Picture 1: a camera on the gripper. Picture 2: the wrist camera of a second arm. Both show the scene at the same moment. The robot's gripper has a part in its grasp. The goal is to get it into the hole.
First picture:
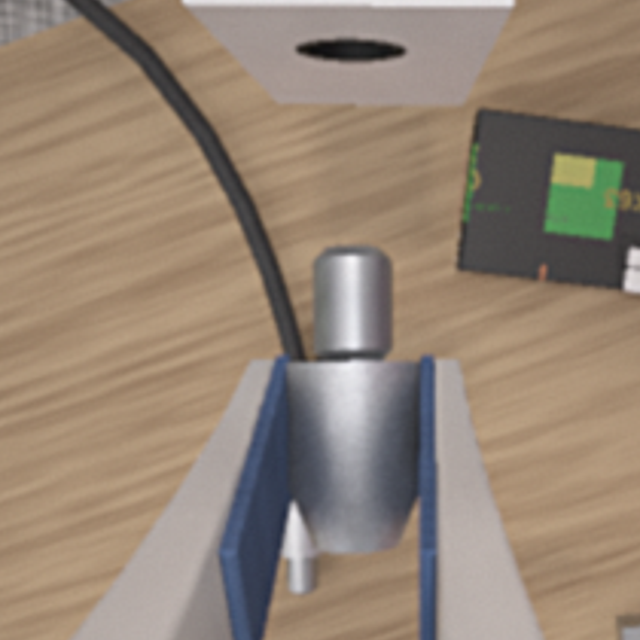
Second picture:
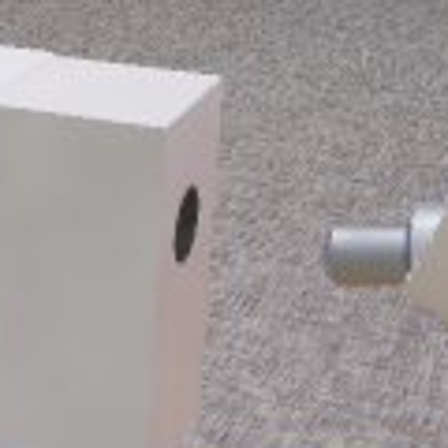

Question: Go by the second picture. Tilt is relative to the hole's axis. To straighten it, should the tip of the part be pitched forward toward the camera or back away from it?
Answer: The tip should be pitched forward toward the camera.
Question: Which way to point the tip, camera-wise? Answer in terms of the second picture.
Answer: Toward the camera.
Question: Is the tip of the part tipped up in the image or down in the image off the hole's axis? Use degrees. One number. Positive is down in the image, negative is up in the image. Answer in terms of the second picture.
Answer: 9
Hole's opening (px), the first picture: [351, 50]
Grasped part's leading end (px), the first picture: [352, 249]
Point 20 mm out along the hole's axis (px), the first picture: [353, 222]
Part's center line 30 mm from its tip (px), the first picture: [355, 491]
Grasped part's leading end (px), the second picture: [327, 253]
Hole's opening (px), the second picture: [186, 224]
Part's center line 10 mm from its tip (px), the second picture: [392, 254]
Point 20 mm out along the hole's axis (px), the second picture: [308, 244]
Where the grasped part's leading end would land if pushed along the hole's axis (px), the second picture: [185, 229]
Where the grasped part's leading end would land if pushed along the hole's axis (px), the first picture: [349, 52]
